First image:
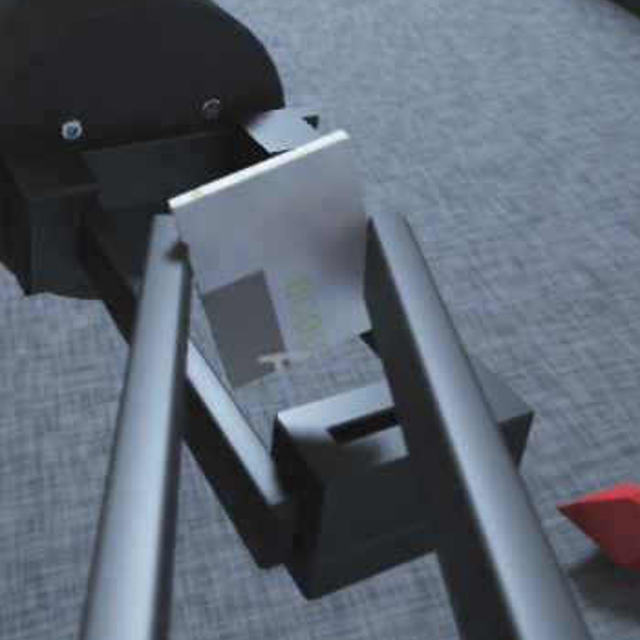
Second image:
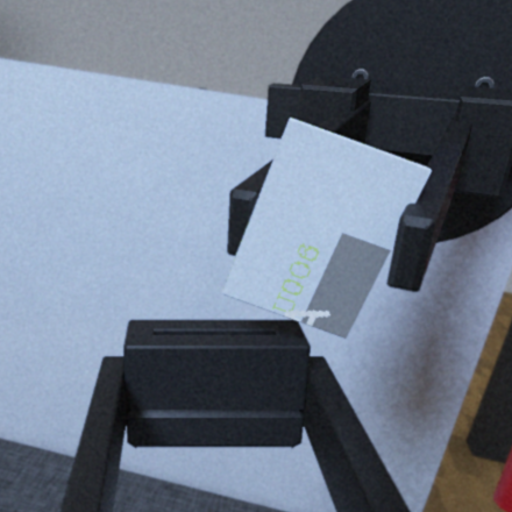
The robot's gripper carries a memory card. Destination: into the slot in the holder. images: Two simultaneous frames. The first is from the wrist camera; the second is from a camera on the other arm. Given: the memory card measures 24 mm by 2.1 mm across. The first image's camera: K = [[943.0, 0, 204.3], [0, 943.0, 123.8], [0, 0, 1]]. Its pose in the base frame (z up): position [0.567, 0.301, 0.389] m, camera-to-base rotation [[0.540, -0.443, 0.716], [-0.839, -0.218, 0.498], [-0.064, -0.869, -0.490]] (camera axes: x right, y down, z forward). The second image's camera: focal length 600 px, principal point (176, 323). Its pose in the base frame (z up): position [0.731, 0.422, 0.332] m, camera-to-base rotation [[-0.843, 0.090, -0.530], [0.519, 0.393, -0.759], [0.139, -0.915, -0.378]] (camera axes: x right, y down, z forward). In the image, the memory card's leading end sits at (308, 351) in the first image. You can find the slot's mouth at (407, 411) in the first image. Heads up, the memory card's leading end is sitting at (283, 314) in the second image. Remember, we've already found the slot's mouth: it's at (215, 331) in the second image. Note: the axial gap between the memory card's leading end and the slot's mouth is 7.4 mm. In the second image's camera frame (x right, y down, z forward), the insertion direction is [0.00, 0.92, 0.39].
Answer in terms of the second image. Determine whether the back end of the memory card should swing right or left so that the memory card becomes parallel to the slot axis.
left
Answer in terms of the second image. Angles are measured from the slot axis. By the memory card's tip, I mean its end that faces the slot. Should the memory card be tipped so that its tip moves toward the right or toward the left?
Its tip should move toward the right.
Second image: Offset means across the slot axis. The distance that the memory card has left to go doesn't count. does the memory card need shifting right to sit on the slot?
no
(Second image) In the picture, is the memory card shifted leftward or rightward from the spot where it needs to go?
It's shifted rightward.
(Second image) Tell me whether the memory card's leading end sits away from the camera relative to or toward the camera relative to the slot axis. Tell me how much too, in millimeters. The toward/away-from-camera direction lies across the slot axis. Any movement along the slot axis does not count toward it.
toward, 7 mm
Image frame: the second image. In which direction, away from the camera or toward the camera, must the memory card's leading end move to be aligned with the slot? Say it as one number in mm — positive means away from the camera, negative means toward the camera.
7
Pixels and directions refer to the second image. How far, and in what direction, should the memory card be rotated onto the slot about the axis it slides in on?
8 degrees counterclockwise
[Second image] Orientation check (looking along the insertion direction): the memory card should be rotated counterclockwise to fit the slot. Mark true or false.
True
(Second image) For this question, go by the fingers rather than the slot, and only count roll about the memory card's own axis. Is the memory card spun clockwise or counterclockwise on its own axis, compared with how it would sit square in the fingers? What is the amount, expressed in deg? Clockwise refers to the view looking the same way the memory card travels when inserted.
counterclockwise, 20°
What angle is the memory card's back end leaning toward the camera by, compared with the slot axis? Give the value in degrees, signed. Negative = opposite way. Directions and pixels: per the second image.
1
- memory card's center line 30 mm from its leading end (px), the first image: (262, 180)
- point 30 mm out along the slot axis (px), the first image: (442, 232)
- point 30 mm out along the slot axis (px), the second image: (219, 180)
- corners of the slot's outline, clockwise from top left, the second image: (154, 329), (275, 329), (277, 334), (154, 334)
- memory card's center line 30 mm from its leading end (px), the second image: (354, 155)
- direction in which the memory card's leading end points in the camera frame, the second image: [-0.31, 0.85, 0.42]
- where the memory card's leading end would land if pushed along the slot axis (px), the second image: (280, 351)
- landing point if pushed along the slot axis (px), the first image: (303, 392)
